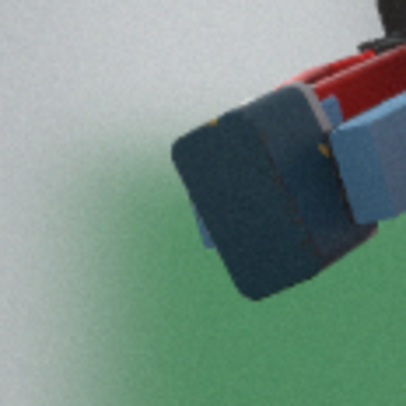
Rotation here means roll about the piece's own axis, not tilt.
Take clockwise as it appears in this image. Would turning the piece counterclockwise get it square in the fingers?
No
